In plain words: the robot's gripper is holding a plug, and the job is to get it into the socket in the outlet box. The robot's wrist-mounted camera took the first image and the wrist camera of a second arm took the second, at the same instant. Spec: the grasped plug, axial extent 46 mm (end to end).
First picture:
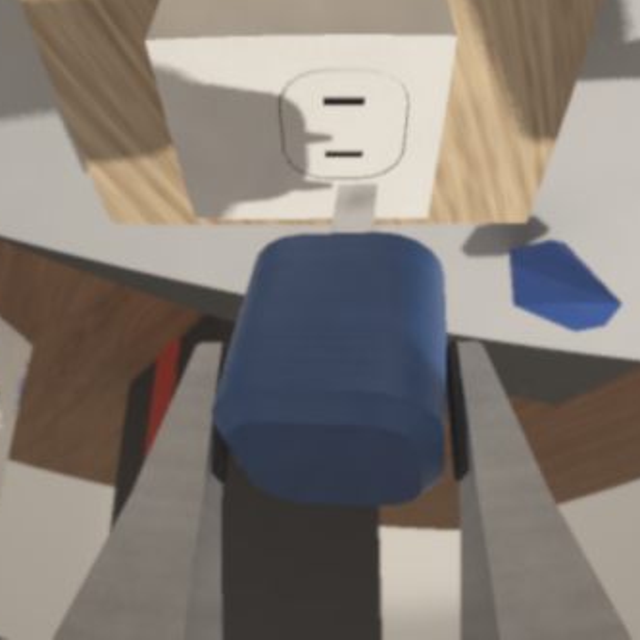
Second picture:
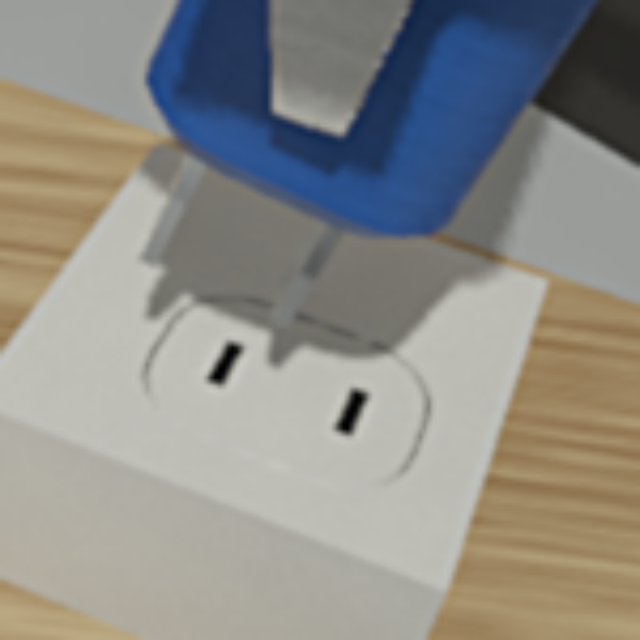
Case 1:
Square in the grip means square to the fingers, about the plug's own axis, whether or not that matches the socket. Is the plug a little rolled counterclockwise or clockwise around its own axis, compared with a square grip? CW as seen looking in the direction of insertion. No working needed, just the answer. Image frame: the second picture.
counterclockwise

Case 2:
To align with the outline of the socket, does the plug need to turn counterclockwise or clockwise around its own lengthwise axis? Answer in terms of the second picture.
clockwise

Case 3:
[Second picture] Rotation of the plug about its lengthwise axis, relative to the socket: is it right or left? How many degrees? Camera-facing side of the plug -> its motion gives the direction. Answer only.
right, 9 degrees

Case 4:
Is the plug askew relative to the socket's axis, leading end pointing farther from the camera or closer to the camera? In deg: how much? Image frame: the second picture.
closer, 5 degrees

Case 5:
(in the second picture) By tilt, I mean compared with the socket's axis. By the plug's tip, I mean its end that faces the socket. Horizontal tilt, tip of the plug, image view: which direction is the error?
Left

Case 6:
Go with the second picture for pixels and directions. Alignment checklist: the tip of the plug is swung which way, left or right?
left
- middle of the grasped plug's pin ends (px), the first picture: x=363, y=216
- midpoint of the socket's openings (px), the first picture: x=343, y=128
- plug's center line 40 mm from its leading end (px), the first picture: x=334, y=429
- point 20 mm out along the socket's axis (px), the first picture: x=345, y=225
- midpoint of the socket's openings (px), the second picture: x=288, y=387
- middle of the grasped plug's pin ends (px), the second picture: x=216, y=279
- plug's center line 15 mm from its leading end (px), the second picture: x=289, y=146
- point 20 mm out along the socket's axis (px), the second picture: x=337, y=221
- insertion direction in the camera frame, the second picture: [-0.14, 0.73, 0.67]
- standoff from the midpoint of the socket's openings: 12 mm
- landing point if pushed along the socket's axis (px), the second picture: x=193, y=375
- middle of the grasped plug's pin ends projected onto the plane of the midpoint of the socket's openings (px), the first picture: x=361, y=162
